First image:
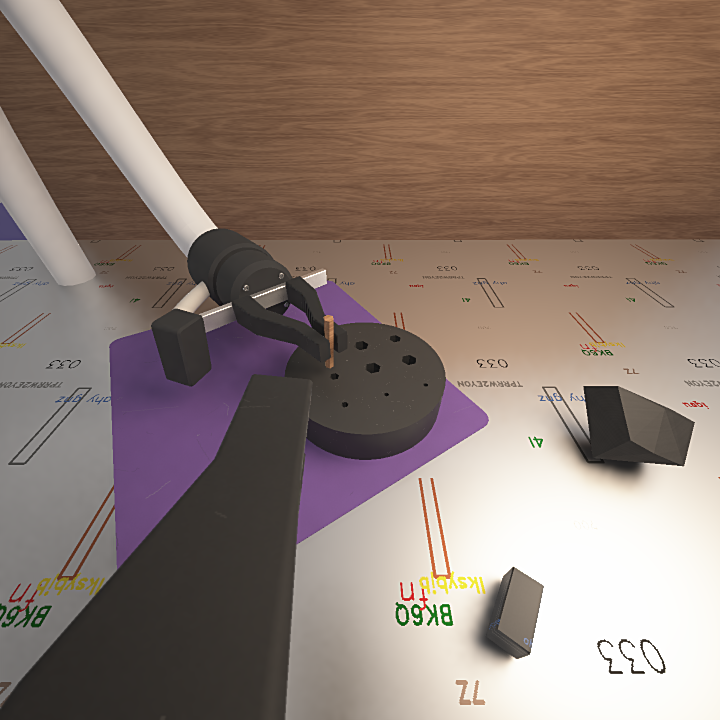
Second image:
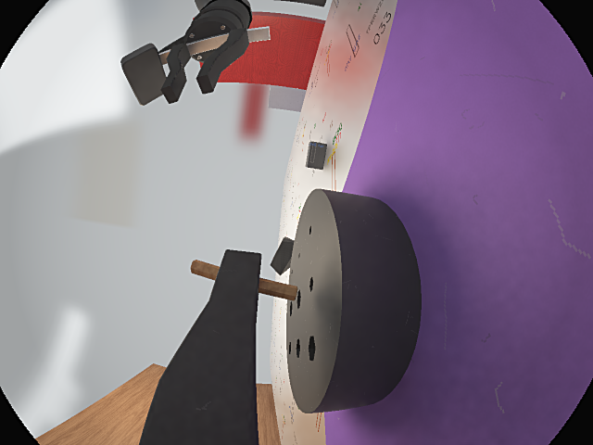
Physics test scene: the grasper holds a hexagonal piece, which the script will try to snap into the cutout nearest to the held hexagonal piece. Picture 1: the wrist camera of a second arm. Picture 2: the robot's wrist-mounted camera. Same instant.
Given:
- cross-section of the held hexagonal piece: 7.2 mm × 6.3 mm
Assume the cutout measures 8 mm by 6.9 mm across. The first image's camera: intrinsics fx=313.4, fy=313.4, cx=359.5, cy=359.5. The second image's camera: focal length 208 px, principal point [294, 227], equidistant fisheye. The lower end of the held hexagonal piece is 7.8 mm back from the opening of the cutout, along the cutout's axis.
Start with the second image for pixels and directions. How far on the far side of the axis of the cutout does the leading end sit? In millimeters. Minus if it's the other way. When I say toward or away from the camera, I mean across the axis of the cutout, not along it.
-4
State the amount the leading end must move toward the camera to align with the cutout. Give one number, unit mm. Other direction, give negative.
-4
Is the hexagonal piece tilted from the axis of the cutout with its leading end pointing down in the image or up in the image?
down
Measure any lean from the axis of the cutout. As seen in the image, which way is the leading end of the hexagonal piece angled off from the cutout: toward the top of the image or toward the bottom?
bottom
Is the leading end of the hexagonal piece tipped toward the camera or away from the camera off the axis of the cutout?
toward
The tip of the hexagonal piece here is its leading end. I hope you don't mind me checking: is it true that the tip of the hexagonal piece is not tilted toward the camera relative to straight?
No
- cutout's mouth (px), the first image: [334, 376]
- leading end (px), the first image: [329, 365]
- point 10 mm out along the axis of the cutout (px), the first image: [333, 367]
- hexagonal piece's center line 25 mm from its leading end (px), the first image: [329, 344]
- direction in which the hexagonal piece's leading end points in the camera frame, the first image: [-0.06, 0.64, 0.77]
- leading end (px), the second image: [296, 293]
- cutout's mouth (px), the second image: [311, 284]
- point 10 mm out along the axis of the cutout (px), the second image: [291, 282]
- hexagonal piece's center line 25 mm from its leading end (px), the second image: [243, 281]
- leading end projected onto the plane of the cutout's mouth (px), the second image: [312, 294]
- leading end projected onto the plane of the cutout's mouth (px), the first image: [330, 372]
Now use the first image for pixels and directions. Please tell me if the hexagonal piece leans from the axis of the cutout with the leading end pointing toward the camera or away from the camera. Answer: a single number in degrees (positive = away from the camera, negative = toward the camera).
9
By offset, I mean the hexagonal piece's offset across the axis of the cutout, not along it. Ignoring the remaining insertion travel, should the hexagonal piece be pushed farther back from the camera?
No.
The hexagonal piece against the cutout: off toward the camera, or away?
away
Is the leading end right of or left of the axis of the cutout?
left
